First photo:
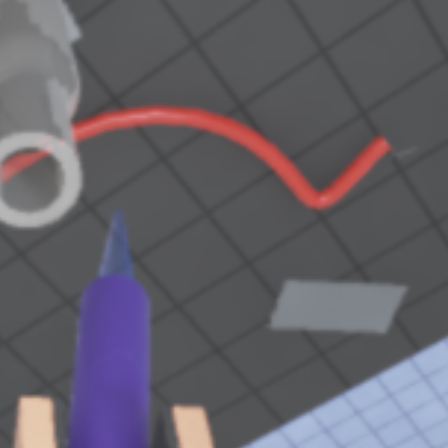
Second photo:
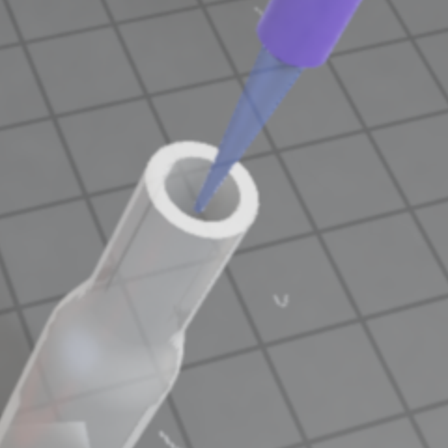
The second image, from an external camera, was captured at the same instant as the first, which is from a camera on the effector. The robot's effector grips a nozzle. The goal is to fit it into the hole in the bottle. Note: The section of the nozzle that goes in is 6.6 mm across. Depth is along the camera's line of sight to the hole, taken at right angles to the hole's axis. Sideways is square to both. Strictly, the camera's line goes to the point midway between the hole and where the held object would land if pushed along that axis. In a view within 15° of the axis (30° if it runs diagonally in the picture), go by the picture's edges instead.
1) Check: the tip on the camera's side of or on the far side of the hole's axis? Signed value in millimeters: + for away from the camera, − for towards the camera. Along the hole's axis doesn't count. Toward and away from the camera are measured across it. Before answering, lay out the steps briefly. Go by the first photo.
The first photo: tip at (118, 212), hole at (29, 180)
The second photo: tip at (197, 209), hole at (202, 188)
Let g be the gap along the axis, d the offset away from the first photo's camera, and s the offset to the right in the first photo
s ≈ 14.8 mm
In the first photo it looks 7.4 mm out along the axis: 0.4 g + 0.91 d - 0.08 s = 7.4
In the second photo it looks -3.0 mm out along the axis: 0.67 g - 0.23 d - 0.7 s = -3.0
Solving: g = 12.4 mm, d = 4.0 mm
Final answer: 4.0
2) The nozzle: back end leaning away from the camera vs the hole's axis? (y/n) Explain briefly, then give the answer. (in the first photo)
If it were straight, the nozzle would be seen about 26° from end-on
It's seen about 24° from end-on
Its back end leans 26 - 24 = 2° towards the camera, so its tip points away from the camera
Final answer: No
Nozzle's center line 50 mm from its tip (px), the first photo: (111, 356)
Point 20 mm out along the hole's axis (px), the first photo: (34, 226)
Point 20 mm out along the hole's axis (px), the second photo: (245, 111)
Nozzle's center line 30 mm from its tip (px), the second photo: (278, 64)
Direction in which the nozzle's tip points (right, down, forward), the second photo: [-0.31, 0.66, 0.69]
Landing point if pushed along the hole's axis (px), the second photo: (171, 254)
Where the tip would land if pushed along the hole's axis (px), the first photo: (111, 184)
